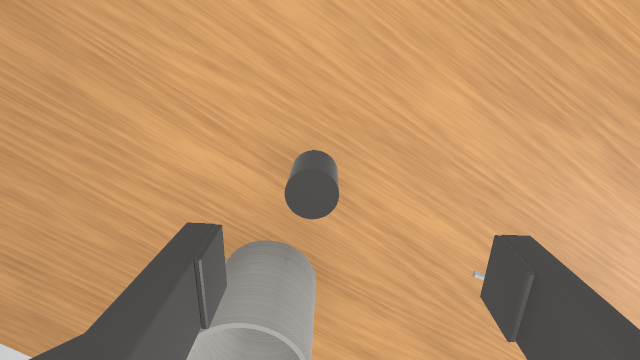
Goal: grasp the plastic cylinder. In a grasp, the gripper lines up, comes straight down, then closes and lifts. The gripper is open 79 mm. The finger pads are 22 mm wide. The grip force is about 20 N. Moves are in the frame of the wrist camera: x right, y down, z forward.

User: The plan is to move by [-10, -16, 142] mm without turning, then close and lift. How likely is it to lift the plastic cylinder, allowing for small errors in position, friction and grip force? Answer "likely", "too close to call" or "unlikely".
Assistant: likely

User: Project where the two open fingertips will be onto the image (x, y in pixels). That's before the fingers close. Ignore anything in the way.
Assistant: [265, 190] and [375, 194]

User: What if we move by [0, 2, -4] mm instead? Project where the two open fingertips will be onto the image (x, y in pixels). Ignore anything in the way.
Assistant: [221, 266] and [493, 277]

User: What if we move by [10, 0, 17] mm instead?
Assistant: [267, 245] and [492, 254]

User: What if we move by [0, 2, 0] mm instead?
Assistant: [225, 263] and [486, 273]

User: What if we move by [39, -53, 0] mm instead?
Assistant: [353, 83] and [616, 91]

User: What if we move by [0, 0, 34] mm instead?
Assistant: [249, 237] and [446, 245]

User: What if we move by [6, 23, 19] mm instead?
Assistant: [255, 308] and [477, 318]

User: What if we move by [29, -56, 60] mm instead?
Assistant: [319, 110] and [486, 116]
